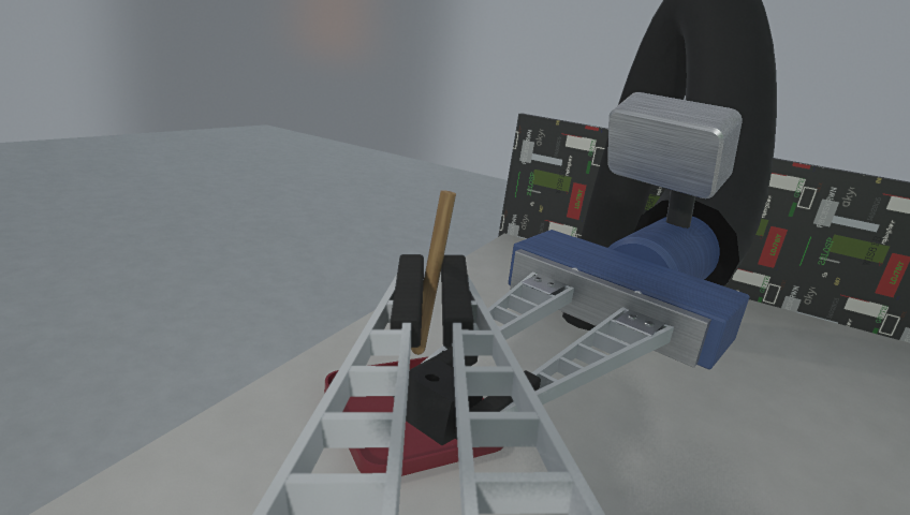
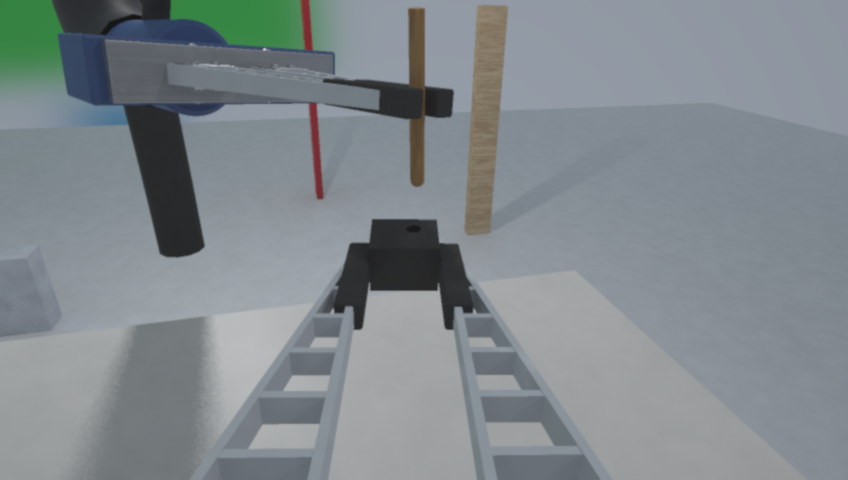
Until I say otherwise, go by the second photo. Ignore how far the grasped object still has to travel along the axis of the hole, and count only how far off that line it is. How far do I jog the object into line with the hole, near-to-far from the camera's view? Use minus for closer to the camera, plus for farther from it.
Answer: -9.1 mm
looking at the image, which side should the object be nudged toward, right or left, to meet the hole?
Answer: left
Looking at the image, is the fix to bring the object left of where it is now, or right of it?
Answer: The fix is to bring it left.
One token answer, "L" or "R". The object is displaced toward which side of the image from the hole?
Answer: R
